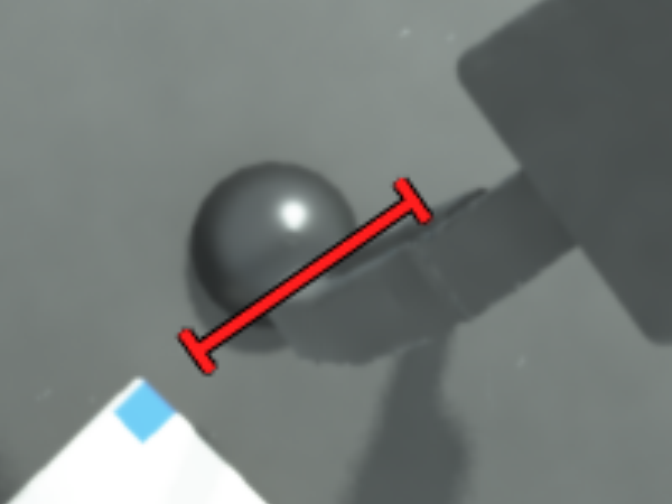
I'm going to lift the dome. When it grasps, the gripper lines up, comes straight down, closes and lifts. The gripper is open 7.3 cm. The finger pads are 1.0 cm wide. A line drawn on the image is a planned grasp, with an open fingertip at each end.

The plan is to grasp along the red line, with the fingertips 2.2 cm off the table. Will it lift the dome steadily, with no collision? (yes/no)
no
